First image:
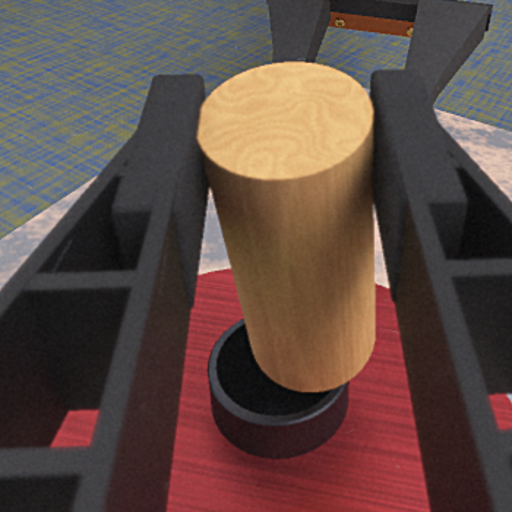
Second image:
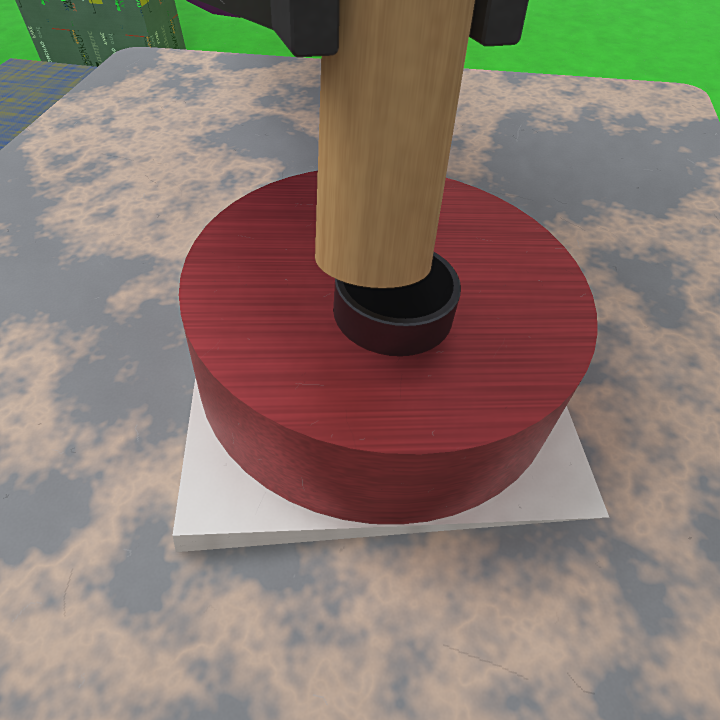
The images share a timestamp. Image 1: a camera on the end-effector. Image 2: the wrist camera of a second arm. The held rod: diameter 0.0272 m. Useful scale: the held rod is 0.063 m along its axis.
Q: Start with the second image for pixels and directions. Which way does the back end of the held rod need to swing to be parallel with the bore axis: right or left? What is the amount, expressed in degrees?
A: 1° right
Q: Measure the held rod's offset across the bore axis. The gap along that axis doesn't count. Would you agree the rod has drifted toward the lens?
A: Yes
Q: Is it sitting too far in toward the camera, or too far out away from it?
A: Too far in toward the camera
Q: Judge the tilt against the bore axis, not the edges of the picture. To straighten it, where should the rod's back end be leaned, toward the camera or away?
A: It should be leaned toward the camera.
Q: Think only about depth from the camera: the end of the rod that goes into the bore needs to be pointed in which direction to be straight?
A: Away from the camera
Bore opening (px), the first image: (278, 360)
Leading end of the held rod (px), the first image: (312, 331)
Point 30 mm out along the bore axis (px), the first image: (274, 256)
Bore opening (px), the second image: (398, 279)
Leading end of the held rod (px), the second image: (373, 259)
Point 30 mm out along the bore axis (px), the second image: (416, 170)
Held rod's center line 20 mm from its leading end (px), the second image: (381, 174)
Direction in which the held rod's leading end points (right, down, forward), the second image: [-0.07, 0.81, 0.59]
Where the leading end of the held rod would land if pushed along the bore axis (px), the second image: (370, 285)
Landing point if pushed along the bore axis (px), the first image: (312, 357)
